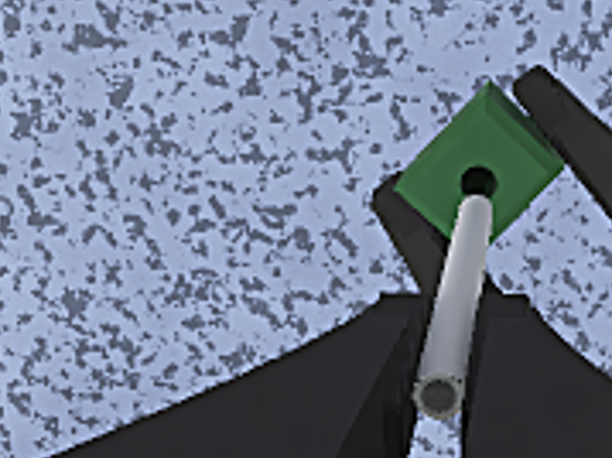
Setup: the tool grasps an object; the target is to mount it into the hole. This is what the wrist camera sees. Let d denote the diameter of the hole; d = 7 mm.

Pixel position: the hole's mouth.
(478, 183)
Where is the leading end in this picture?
(476, 211)
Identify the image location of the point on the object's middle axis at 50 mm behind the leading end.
(458, 298)
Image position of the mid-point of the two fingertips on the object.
(455, 325)
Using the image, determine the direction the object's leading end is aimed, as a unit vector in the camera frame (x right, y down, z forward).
[-0.03, -0.31, 0.95]
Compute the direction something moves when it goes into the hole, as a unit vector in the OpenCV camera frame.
[-0.03, -0.31, 0.95]
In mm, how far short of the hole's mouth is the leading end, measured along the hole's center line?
Can't tell exactly from nearly end-on: about 0 to 19 mm. A side view would help.
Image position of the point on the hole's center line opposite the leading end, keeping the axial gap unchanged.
(475, 196)
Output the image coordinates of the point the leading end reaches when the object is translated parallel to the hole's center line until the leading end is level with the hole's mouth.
(479, 197)
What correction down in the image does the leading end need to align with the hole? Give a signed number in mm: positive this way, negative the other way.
-3
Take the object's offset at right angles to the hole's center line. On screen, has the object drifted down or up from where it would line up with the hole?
Down
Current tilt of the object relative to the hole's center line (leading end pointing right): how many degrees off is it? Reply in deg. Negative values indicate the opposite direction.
0.0
